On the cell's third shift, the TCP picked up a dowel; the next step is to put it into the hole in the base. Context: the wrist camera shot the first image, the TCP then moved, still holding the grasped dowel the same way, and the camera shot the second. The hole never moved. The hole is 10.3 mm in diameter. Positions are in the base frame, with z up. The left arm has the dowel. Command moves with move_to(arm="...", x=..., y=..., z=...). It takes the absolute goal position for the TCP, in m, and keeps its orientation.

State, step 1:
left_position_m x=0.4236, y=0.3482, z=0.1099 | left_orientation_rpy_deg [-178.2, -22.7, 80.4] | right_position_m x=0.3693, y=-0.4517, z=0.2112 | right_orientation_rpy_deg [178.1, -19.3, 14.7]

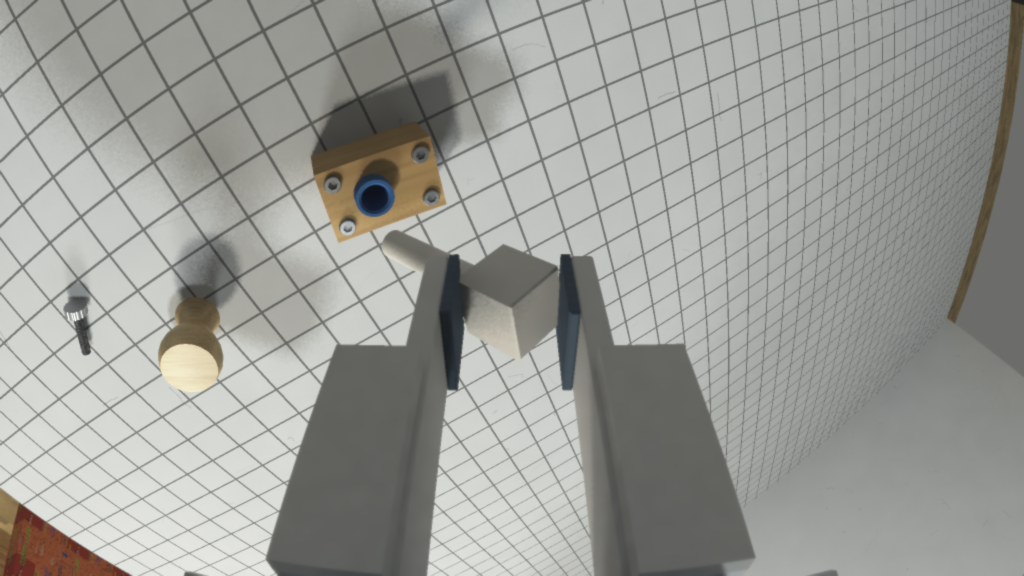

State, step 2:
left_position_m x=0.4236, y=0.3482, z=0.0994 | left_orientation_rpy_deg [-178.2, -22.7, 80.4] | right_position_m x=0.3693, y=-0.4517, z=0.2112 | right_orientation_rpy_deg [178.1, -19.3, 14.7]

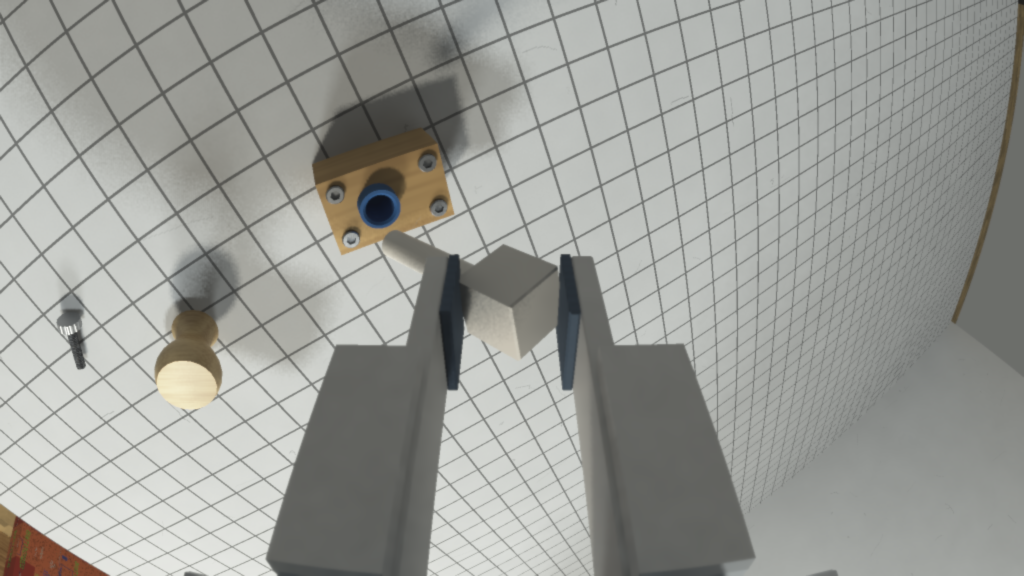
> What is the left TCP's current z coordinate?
0.0994 m
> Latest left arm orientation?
[-178.2, -22.7, 80.4]
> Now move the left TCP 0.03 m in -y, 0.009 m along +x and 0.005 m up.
move_to(arm="left", x=0.4326, y=0.3182, z=0.1044)
